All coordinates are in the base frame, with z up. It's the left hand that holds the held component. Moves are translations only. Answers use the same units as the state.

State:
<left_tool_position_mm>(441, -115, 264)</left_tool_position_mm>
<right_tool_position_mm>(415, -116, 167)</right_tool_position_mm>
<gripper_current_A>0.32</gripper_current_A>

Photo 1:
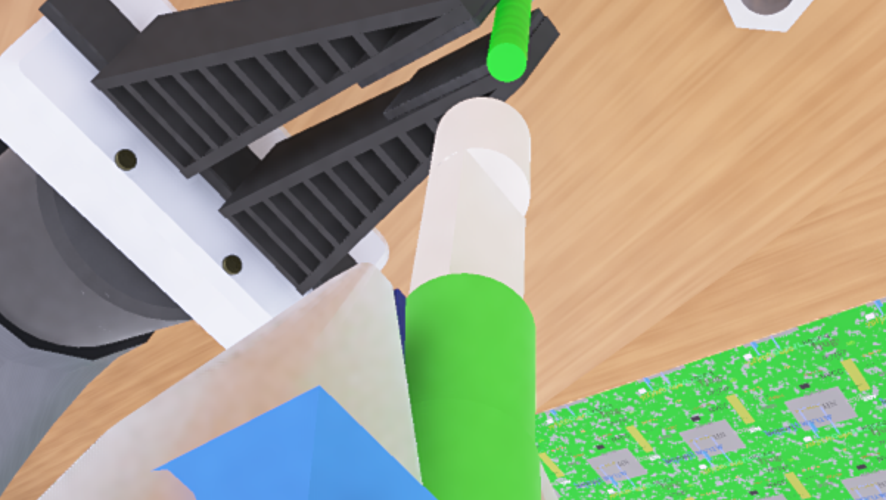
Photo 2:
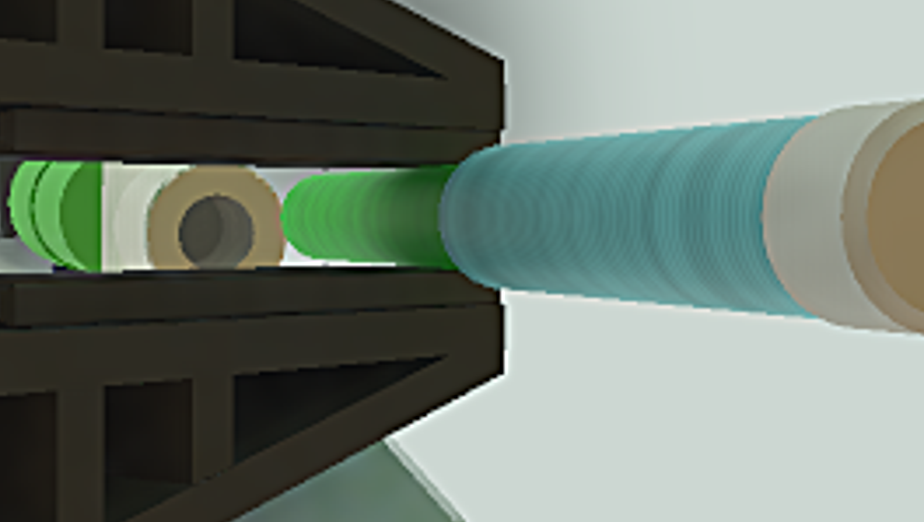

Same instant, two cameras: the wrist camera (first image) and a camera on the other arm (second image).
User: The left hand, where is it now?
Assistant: (441, -115, 264)
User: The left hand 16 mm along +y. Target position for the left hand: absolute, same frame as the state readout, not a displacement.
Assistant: (441, -99, 264)
